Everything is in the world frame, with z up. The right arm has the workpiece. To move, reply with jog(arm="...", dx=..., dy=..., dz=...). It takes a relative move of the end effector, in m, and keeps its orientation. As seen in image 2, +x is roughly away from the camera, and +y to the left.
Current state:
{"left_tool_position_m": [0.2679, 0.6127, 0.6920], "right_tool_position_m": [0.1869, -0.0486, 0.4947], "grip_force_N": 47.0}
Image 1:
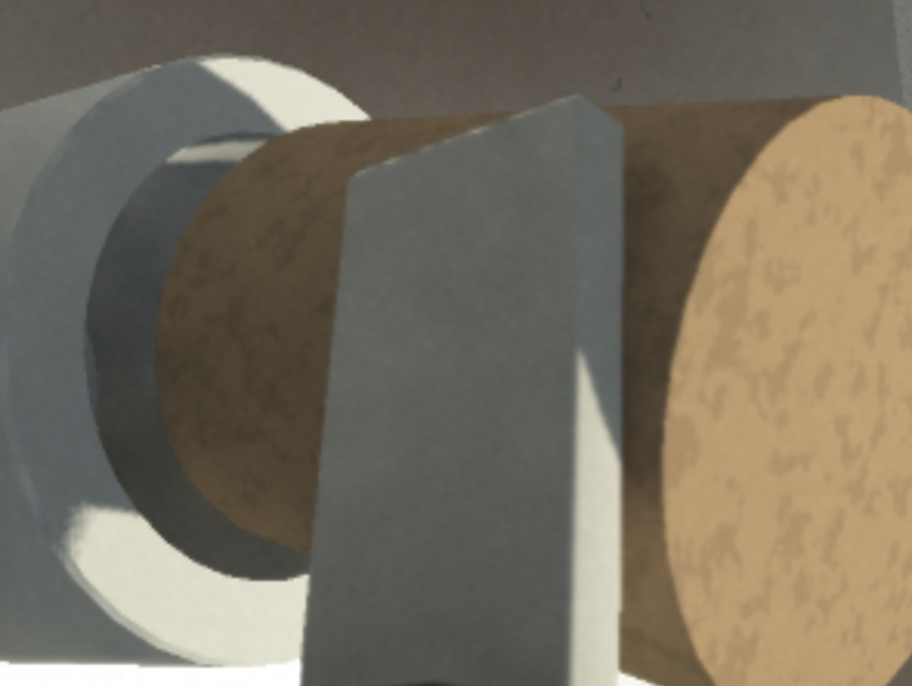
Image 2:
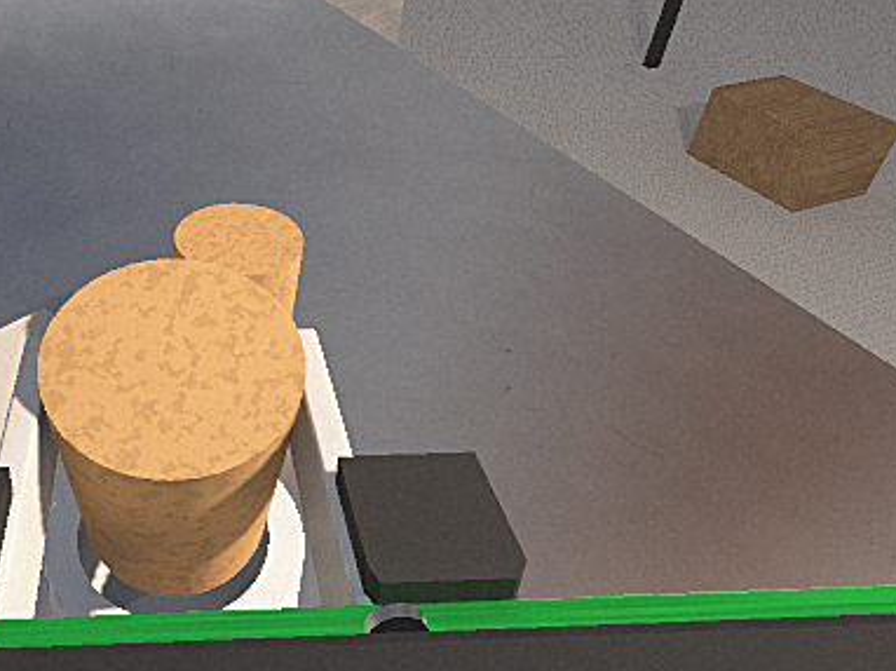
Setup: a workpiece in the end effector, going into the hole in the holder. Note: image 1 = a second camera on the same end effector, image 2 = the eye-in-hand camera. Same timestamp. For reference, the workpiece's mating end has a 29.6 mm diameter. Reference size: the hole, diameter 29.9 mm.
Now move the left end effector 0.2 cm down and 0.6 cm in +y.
jog(arm="left", dx=0.0000, dy=0.0060, dz=-0.0020)
